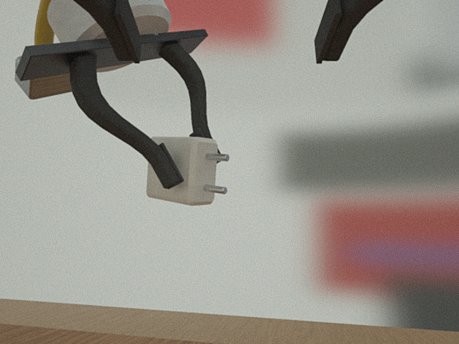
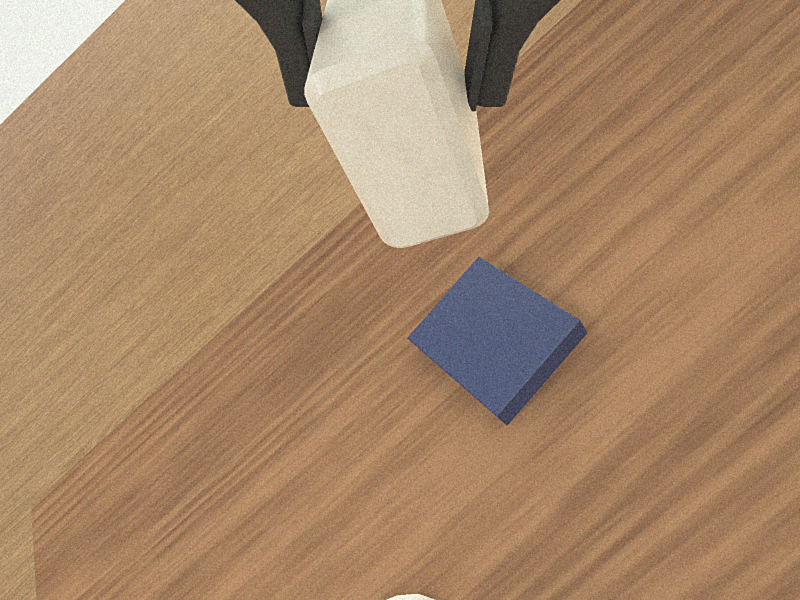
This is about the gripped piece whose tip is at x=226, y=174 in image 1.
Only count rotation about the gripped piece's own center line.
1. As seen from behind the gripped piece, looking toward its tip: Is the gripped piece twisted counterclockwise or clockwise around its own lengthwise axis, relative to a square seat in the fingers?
counterclockwise
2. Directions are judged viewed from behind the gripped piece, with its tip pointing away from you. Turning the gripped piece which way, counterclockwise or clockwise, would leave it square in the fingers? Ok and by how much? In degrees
clockwise, 21.7°
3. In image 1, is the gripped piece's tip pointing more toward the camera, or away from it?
toward
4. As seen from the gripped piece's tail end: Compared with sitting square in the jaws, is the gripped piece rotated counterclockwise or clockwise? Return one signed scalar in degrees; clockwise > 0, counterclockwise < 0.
-21.7
